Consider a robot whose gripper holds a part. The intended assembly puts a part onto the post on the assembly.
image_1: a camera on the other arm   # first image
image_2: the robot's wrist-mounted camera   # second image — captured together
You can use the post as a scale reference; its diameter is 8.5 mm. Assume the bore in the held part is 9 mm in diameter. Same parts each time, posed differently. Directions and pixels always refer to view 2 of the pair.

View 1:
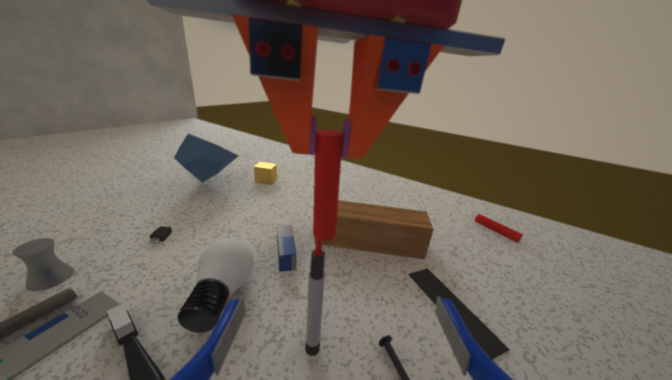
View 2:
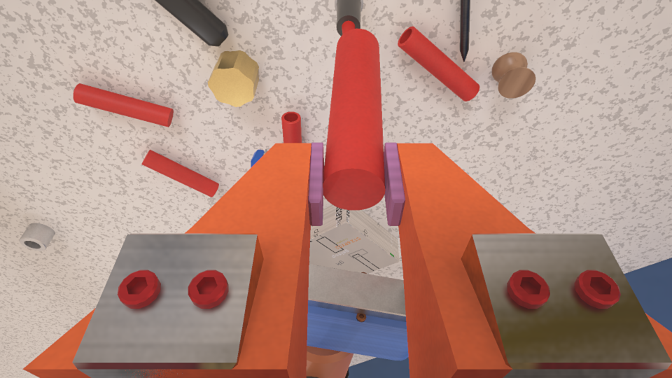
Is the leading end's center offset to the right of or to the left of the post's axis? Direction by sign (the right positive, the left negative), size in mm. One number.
3

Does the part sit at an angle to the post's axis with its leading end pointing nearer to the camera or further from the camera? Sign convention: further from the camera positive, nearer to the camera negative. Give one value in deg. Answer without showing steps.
1

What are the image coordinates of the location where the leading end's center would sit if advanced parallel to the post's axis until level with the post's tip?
(357, 44)

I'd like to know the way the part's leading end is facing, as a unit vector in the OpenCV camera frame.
[0.05, -0.75, 0.66]

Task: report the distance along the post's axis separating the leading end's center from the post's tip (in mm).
2

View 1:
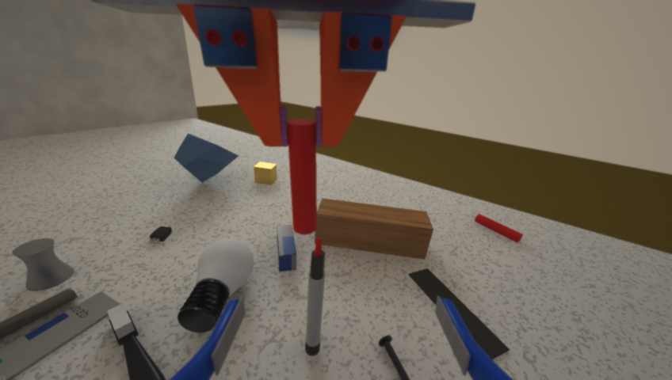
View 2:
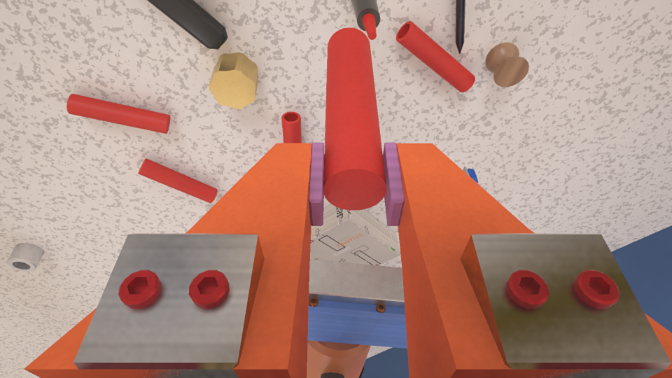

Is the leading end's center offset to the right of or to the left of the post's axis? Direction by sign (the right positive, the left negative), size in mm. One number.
-8

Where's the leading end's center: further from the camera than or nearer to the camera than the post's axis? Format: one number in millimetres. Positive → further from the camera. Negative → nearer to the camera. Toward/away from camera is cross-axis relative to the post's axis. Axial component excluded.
-2

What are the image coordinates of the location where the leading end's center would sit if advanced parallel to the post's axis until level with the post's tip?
(347, 36)

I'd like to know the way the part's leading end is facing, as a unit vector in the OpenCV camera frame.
[0.00, -0.75, 0.66]

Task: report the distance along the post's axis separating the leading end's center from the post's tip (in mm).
7
